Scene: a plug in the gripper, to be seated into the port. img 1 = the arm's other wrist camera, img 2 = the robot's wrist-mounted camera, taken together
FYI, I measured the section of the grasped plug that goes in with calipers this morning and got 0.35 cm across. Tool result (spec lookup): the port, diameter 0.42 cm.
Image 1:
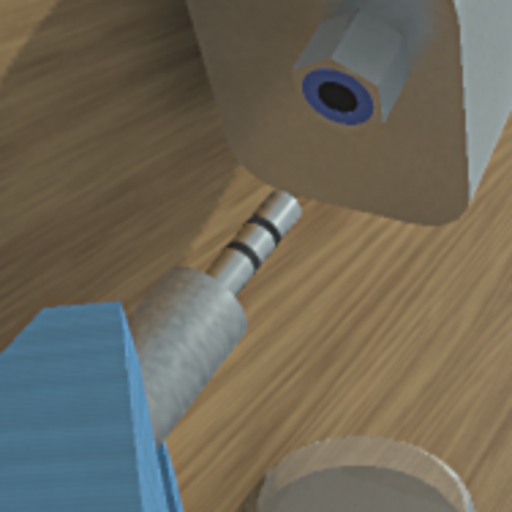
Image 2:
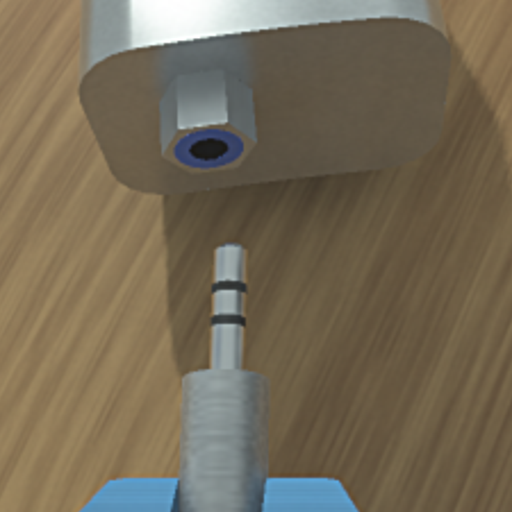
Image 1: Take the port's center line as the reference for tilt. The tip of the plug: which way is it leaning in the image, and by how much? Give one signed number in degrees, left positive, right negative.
-8°
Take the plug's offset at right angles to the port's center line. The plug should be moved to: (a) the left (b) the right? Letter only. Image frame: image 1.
a
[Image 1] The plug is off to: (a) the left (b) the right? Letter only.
b
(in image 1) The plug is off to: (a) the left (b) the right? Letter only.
b
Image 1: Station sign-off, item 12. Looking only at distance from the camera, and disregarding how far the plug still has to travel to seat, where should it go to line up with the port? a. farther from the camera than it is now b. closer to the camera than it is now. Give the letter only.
b
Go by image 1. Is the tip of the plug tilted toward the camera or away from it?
away
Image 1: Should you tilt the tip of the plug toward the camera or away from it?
toward
